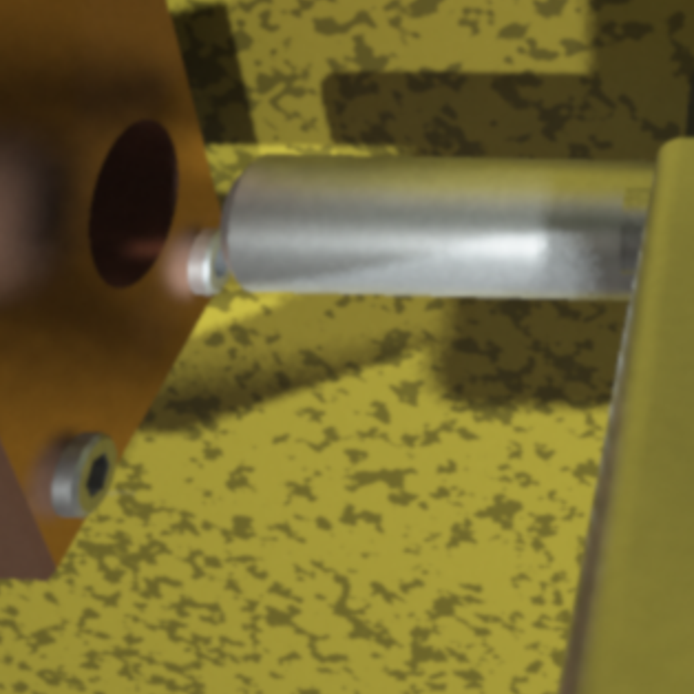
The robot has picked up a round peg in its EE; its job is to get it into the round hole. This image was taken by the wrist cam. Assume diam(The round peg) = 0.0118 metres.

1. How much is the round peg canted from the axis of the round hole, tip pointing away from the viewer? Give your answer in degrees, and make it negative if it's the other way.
3
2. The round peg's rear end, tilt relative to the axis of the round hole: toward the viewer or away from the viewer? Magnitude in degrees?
3 deg toward
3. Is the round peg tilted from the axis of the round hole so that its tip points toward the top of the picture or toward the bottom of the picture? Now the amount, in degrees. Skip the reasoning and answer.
1 deg down
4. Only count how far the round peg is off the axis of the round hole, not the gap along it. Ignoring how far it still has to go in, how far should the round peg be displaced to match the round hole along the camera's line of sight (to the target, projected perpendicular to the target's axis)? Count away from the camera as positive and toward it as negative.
-3 mm
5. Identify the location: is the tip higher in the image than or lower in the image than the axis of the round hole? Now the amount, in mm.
1 mm lower
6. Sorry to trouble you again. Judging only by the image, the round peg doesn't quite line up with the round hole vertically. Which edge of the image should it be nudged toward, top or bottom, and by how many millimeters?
Top, 1 mm
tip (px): [245, 221]
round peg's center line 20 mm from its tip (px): [469, 226]
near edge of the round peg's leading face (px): [220, 220]
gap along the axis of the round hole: 8 mm
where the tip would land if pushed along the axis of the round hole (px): [151, 216]
